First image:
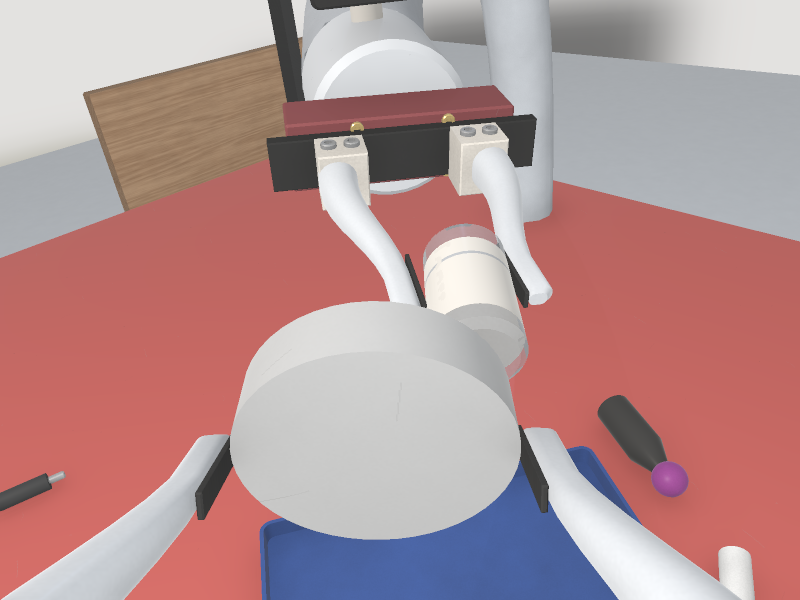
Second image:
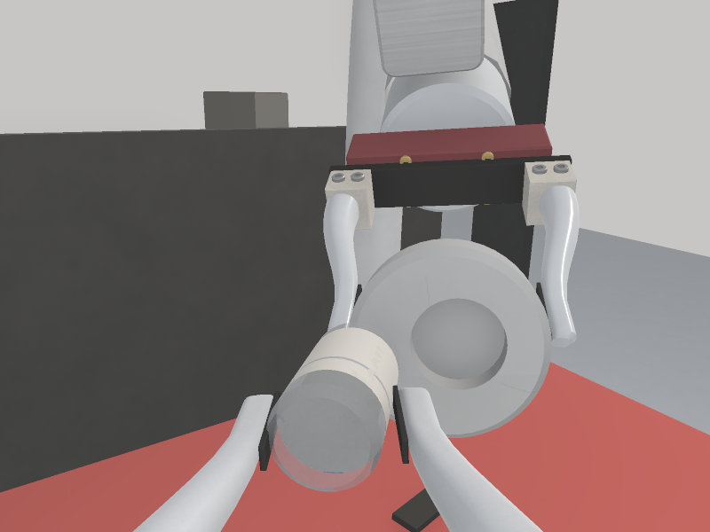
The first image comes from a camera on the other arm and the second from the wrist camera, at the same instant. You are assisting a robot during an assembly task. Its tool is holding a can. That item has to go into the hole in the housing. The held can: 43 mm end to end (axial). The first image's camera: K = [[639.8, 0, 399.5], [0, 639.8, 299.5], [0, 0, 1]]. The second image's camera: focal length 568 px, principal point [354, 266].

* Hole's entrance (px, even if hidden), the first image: [363, 394]
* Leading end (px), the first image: [480, 360]
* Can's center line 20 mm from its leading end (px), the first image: [471, 305]
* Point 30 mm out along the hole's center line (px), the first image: [367, 307]
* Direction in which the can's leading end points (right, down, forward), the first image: [0.01, 0.61, -0.79]
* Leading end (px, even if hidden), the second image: [357, 361]
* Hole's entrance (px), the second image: [458, 344]
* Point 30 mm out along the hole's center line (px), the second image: [459, 389]
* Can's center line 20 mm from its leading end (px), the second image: [343, 393]
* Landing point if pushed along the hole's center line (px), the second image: [363, 347]
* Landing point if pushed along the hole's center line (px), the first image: [485, 395]

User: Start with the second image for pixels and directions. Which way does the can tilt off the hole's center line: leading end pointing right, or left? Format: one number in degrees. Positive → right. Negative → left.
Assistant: 0

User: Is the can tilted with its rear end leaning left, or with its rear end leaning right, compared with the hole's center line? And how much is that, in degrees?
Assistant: 0°

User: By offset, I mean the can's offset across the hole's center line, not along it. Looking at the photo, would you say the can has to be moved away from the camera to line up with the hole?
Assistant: No
